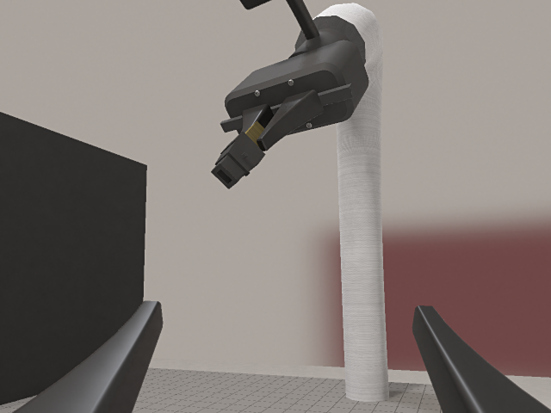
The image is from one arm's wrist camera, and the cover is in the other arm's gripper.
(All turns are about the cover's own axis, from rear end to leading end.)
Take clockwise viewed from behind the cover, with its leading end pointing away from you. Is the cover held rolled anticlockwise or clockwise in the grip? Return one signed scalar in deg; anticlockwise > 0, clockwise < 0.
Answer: -22
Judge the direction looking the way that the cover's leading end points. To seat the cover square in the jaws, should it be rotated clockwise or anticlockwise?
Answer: Anticlockwise
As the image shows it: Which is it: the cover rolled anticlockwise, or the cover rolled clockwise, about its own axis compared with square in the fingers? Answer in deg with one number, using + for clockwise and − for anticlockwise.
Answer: -22
